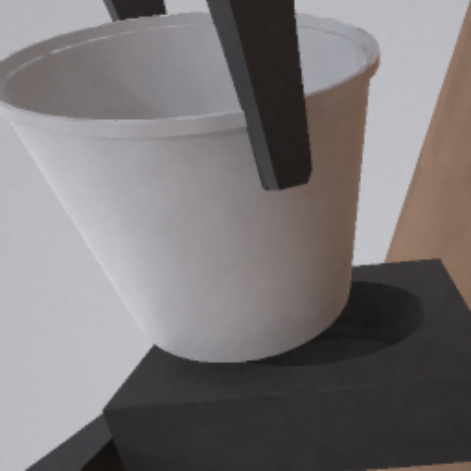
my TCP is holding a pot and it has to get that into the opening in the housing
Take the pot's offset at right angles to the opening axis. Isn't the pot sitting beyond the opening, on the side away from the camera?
No
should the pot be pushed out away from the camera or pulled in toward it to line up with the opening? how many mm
pushed out away from the camera, 5.2 mm
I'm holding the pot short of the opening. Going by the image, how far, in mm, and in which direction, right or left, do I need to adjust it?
18.4 mm, right
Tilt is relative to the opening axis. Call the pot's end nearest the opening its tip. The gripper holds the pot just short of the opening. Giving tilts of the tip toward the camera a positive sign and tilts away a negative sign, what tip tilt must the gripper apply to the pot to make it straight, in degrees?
+18°
